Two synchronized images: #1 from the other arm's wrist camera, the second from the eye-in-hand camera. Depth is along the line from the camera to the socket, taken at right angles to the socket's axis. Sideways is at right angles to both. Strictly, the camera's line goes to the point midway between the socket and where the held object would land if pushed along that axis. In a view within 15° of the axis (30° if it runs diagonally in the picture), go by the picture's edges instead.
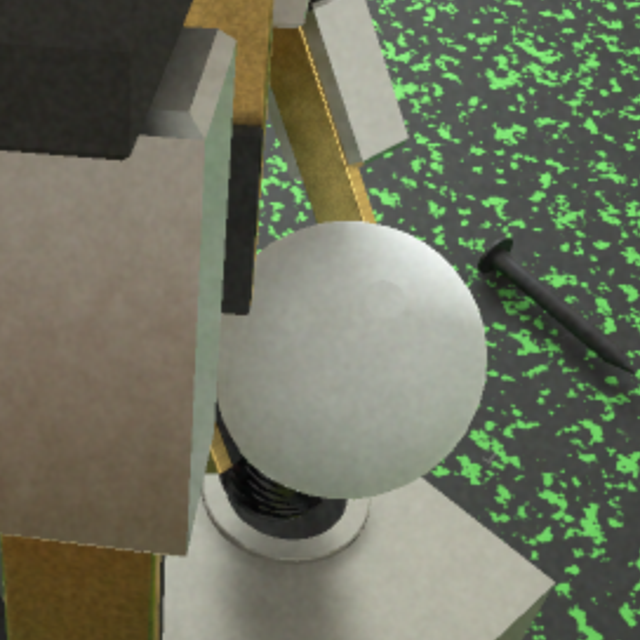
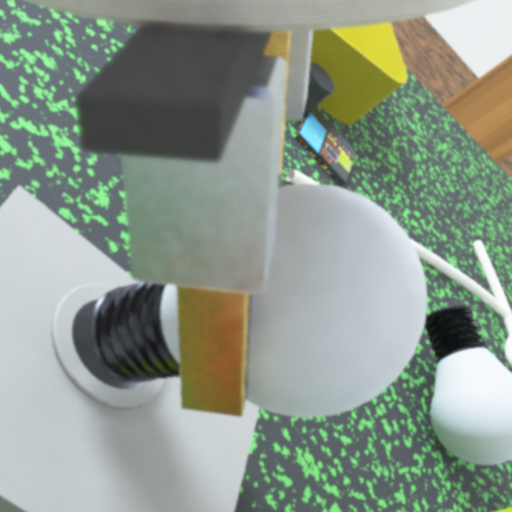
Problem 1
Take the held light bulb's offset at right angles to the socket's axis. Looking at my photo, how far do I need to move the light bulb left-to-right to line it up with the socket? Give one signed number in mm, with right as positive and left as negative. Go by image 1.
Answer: +4.0 mm
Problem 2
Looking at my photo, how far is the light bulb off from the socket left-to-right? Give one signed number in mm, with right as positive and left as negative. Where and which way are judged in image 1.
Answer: -4.0 mm
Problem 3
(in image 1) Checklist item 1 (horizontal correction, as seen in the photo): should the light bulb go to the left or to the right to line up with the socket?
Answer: Right
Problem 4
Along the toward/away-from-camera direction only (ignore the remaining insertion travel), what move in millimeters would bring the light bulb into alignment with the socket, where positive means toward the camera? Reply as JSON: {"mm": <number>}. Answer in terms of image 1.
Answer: {"mm": -2.7}
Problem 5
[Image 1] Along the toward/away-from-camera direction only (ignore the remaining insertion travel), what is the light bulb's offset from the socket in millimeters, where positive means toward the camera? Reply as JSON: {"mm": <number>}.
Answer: {"mm": 2.7}
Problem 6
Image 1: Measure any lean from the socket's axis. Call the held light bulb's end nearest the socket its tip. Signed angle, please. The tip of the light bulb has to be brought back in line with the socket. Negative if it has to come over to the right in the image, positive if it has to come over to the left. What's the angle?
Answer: -8°
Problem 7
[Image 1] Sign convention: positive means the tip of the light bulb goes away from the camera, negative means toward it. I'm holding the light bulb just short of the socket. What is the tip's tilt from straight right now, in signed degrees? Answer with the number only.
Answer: 16
